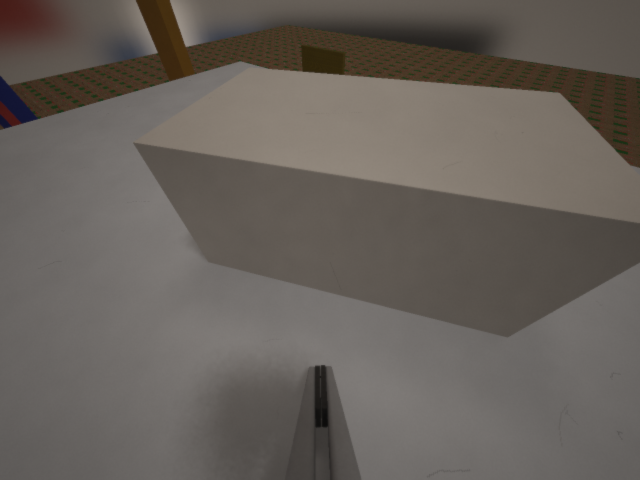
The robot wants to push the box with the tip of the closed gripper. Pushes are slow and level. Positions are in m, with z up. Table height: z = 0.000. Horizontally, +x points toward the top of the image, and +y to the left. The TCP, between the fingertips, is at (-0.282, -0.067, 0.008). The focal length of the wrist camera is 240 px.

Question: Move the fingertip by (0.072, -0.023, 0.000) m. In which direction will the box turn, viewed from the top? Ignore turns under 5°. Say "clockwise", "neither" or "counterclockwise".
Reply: neither

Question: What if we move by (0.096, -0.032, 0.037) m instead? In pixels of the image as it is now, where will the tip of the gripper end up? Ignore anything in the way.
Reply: (375, 174)
